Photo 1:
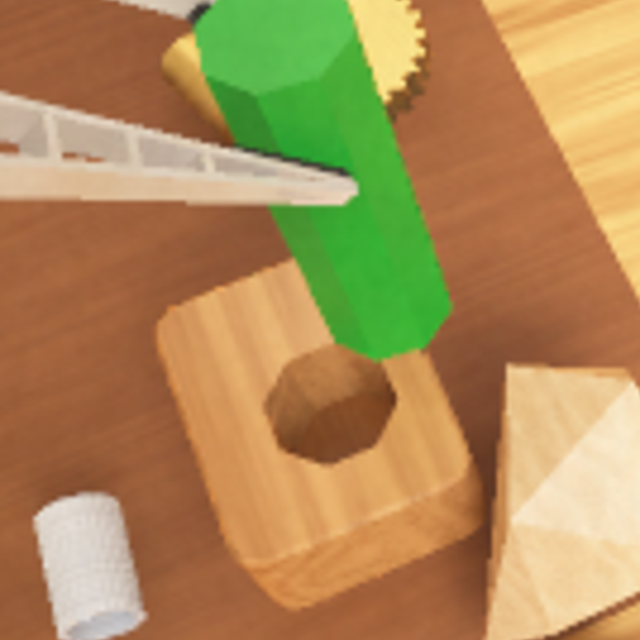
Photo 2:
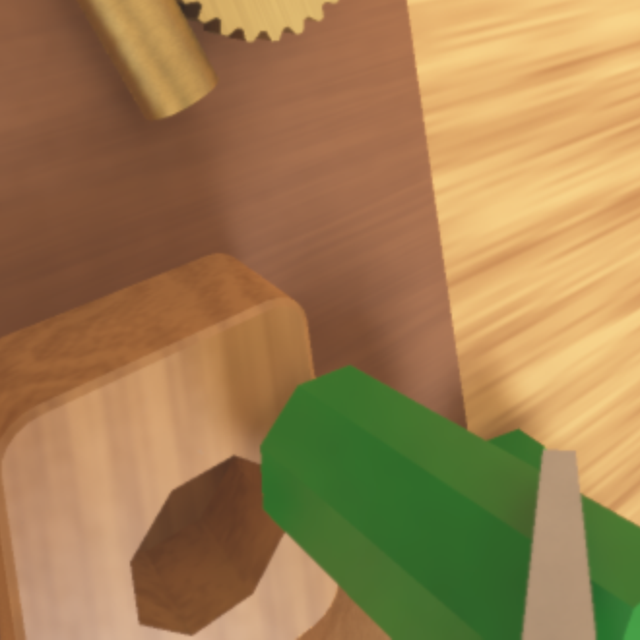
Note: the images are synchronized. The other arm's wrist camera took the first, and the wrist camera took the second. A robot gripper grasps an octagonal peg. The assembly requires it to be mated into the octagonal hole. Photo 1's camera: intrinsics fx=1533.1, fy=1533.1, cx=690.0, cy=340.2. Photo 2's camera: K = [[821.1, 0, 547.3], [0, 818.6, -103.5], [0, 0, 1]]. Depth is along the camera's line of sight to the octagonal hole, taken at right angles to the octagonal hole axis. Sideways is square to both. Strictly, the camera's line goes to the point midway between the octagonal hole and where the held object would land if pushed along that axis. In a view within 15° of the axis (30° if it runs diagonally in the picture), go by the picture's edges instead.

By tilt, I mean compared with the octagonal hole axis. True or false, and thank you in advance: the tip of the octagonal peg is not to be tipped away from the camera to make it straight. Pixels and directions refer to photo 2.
True
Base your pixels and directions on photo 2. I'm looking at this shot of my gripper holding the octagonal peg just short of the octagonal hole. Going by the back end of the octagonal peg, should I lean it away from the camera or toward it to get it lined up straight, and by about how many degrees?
Away from the camera, 5.8°
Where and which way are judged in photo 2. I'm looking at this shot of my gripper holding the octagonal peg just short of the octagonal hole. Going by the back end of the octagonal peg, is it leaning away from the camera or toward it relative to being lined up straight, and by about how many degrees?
Toward the camera, 5.8°
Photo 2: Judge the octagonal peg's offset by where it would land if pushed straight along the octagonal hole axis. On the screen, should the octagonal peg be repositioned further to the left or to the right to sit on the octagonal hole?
It should be repositioned further to the left.
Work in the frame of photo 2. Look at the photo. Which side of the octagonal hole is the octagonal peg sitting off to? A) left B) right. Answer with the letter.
B
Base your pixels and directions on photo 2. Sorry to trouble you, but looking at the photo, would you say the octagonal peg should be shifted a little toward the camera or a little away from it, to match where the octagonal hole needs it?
away
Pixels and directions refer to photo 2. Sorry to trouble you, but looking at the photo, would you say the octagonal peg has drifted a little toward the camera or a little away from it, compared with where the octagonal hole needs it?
toward
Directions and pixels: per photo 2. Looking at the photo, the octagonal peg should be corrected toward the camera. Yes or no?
No
